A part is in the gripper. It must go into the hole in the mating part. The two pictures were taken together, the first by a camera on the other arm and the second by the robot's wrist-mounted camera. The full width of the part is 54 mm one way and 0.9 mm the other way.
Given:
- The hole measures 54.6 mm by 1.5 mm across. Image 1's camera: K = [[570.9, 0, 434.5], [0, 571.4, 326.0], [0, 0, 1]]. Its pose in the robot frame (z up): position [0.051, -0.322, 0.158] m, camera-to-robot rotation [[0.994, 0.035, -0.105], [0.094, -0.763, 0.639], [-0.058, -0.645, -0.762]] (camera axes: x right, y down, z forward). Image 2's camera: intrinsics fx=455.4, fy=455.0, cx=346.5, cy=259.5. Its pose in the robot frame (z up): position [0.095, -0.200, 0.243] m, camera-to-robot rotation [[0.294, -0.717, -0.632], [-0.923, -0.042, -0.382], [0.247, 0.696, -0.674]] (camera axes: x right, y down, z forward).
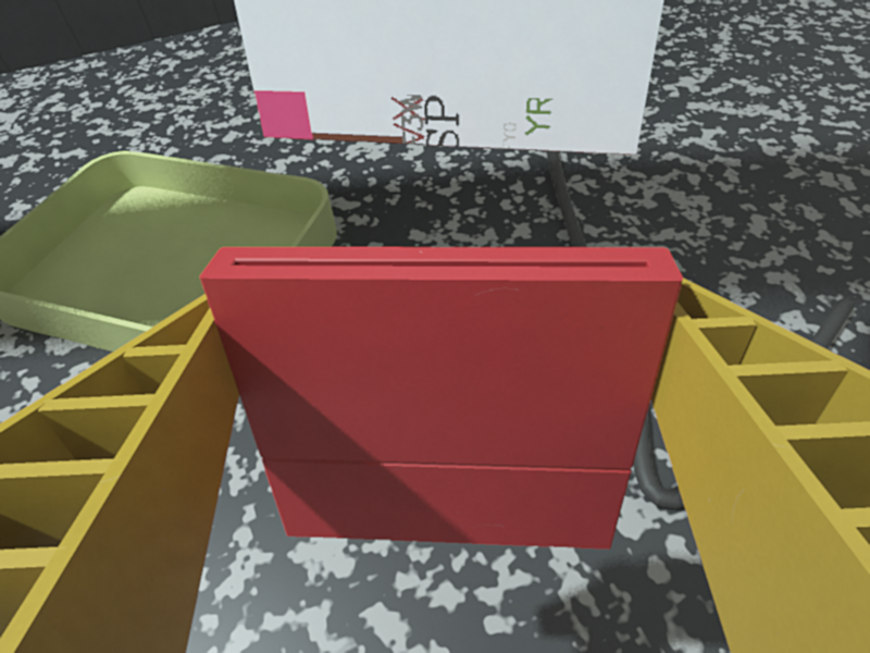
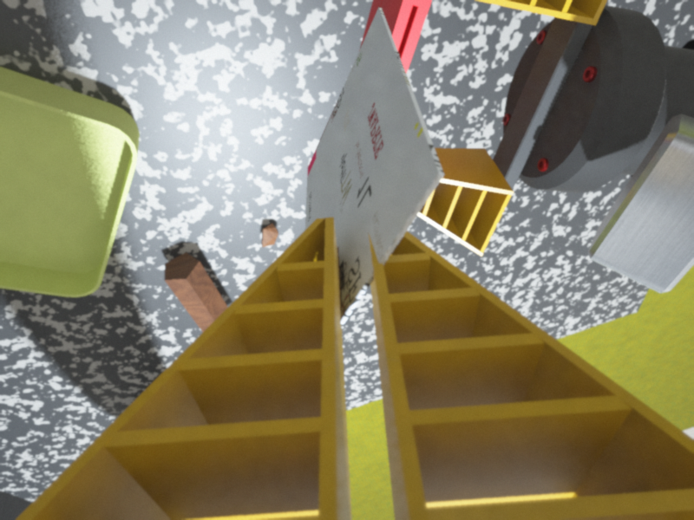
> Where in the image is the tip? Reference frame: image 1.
[438, 144]
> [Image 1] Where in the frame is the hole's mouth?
[435, 262]
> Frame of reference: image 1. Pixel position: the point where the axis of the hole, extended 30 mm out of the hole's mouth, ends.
[424, 2]
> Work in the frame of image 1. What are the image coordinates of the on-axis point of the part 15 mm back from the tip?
[434, 28]
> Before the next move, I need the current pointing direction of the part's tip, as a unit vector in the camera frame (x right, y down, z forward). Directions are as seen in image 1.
[0.04, 0.79, 0.61]
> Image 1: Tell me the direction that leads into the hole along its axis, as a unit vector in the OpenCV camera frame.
[0.04, 0.79, 0.61]
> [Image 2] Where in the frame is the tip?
[340, 96]
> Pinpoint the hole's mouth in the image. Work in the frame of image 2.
[386, 95]
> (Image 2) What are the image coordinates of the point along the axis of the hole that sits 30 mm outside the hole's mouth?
[397, 137]
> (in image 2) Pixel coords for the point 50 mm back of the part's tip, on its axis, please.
[347, 185]
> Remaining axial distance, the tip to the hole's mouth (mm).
9.9 mm
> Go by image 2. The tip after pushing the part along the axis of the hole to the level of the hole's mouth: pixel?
[339, 84]
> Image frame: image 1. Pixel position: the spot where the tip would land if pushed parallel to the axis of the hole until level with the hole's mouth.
[440, 208]
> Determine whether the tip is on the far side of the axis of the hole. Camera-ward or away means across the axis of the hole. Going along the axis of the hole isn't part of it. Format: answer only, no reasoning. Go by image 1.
yes
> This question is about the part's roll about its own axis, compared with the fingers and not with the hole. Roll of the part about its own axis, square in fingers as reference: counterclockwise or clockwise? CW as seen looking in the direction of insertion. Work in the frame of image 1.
clockwise
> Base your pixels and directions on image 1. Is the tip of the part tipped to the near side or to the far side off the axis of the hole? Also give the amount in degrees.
0.0°
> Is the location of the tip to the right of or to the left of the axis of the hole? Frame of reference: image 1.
right
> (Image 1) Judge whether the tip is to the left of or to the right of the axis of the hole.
right
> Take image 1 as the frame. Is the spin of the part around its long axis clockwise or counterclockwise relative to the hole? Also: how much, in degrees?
clockwise, 9.3°
